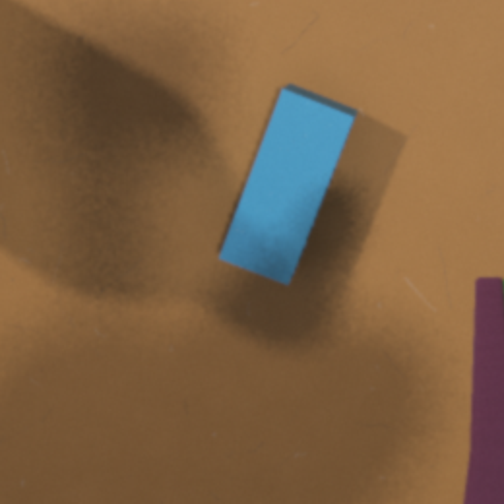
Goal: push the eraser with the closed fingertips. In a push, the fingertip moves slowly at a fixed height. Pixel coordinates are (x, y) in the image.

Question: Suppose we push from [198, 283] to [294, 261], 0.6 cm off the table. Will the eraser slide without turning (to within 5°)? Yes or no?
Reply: No
